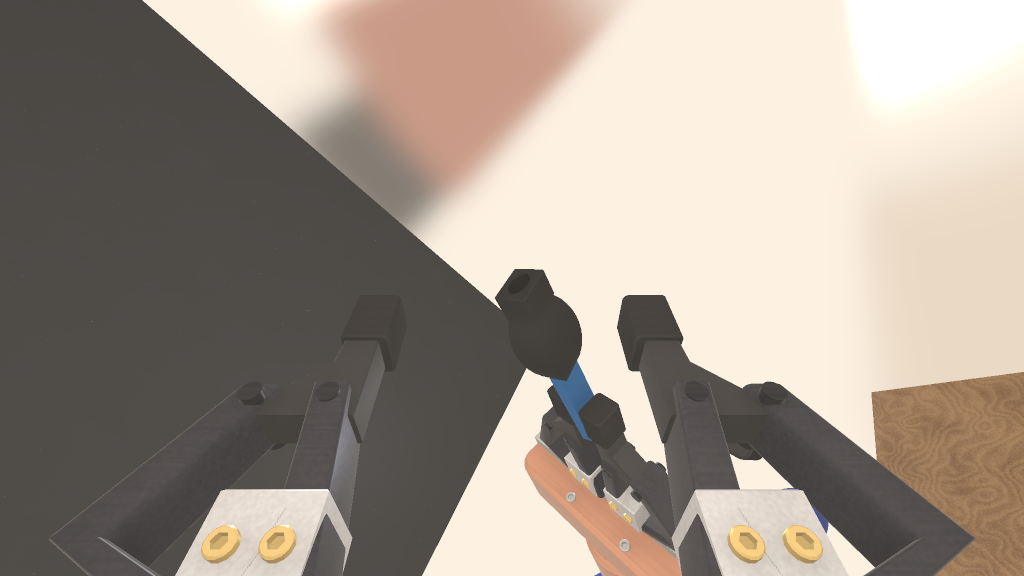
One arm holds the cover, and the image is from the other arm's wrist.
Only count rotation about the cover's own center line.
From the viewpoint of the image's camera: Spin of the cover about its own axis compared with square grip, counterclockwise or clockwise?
counterclockwise
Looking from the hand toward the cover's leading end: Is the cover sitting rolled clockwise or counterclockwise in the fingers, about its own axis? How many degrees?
clockwise, 19°
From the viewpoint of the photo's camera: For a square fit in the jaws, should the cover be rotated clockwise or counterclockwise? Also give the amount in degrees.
clockwise, 19°
